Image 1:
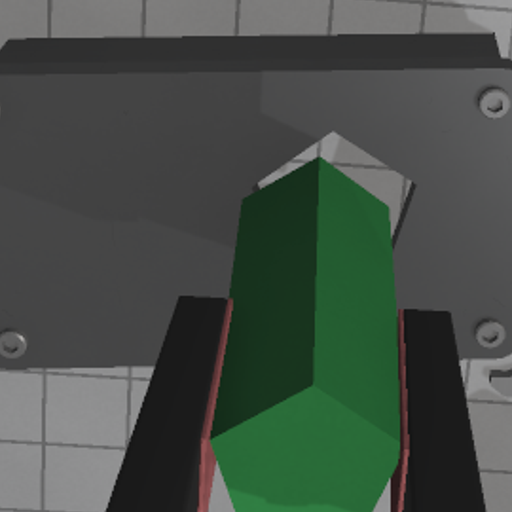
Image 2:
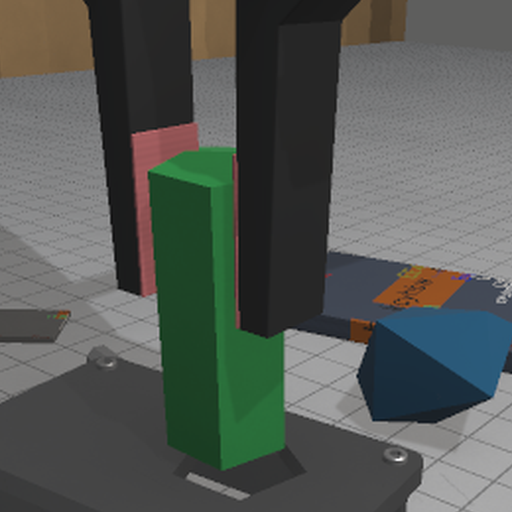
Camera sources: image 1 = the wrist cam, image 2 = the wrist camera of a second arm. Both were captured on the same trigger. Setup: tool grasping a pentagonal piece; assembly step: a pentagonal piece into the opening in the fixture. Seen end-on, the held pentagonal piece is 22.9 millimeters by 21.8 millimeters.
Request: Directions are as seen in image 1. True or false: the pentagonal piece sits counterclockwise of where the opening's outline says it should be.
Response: False.

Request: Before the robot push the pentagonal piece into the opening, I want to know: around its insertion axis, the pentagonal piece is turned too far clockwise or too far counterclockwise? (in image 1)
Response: Too far clockwise

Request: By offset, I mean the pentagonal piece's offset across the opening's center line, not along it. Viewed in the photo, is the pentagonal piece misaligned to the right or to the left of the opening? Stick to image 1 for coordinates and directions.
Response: Left

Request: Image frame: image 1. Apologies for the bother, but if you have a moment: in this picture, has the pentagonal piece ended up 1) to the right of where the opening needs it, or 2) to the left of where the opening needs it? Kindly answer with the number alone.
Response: 2

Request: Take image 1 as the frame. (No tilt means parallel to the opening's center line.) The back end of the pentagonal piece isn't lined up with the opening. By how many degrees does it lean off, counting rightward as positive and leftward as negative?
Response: +2°

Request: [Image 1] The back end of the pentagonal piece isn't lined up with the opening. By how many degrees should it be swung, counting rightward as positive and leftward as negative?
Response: -2°

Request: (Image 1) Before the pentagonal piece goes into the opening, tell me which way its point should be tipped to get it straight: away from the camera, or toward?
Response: Away

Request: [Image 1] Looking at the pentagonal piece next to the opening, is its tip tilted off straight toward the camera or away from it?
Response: Its tip is tilted off toward the camera.
